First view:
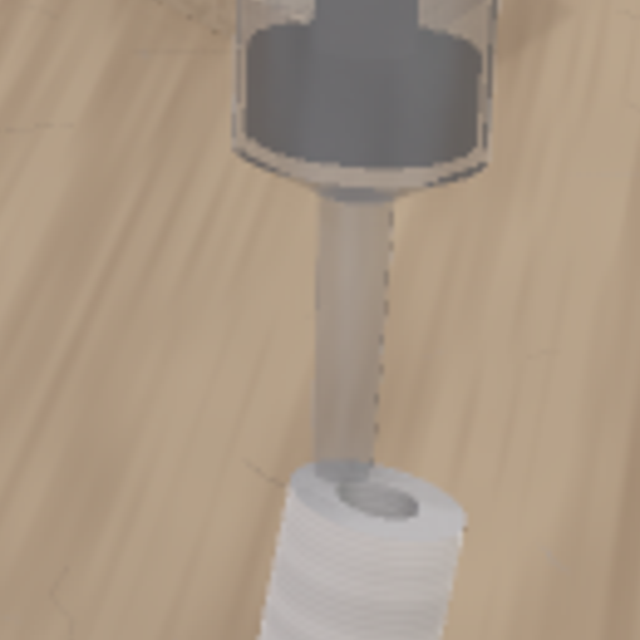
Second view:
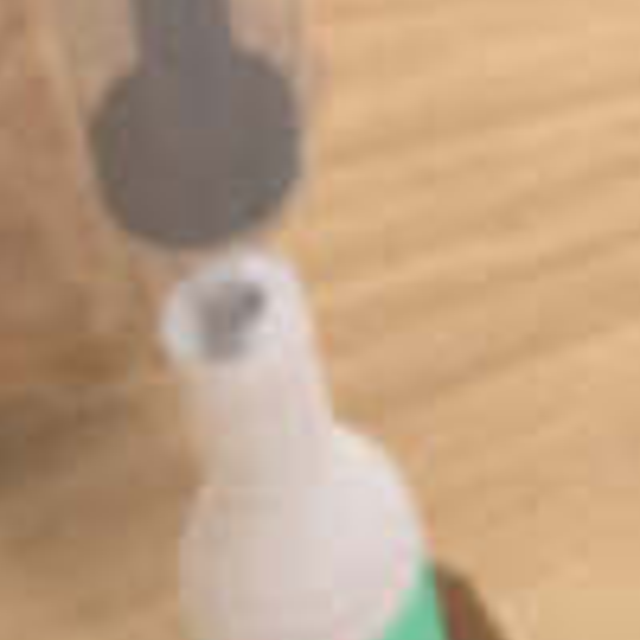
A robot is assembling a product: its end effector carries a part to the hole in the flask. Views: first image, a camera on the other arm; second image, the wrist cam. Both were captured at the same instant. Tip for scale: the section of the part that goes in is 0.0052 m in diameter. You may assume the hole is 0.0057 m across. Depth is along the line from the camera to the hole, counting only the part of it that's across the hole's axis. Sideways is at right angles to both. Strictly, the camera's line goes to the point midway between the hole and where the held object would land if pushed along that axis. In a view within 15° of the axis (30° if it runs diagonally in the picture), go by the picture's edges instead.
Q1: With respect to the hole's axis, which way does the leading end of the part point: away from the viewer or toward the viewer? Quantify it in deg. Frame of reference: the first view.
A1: 2 degrees away
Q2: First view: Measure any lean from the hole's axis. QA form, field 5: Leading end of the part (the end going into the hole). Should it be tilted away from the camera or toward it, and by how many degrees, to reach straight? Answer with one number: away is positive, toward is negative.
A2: -2°
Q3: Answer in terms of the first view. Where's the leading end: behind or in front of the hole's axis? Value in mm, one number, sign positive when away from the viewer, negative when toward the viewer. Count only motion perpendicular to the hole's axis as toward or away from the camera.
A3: 2
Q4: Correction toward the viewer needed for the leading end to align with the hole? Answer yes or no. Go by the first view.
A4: yes
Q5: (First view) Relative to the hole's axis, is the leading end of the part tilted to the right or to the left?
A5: right
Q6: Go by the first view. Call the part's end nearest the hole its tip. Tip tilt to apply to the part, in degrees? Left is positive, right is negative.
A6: +8°
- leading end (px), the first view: (342, 470)
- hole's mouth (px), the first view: (377, 499)
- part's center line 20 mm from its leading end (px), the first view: (356, 189)
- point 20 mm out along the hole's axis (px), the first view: (435, 216)
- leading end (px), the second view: (222, 338)
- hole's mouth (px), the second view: (231, 306)
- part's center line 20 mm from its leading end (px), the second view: (205, 196)
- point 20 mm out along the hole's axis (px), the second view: (188, 151)
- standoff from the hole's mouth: 0 mm
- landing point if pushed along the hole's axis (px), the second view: (223, 341)
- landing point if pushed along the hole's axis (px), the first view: (341, 475)
